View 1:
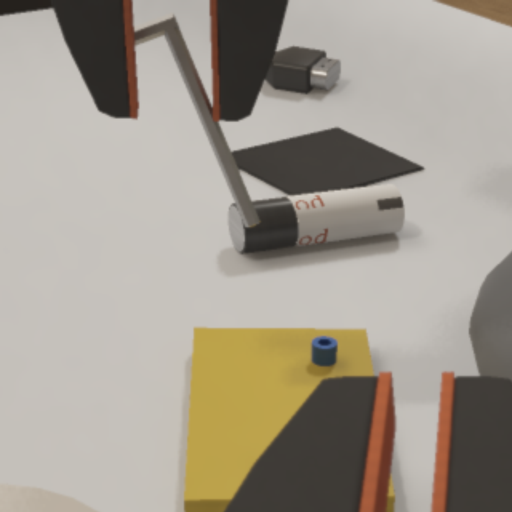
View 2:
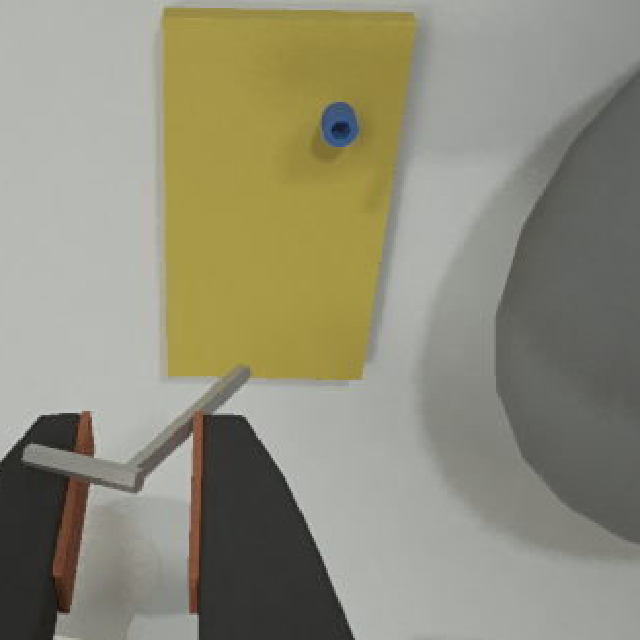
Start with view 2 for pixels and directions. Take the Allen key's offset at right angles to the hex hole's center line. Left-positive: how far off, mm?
20.4 mm

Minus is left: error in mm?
-20.4 mm

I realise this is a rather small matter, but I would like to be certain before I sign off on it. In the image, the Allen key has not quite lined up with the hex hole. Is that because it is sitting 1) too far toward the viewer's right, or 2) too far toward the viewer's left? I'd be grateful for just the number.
2

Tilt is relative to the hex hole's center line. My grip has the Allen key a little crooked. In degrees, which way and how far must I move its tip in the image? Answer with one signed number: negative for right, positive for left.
19°

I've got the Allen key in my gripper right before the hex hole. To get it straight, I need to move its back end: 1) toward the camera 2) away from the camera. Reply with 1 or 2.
2

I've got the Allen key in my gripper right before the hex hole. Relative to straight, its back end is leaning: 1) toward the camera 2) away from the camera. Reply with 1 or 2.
1

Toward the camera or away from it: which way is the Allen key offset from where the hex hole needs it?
Away

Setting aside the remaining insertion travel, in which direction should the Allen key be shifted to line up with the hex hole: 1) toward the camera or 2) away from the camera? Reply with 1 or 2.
1
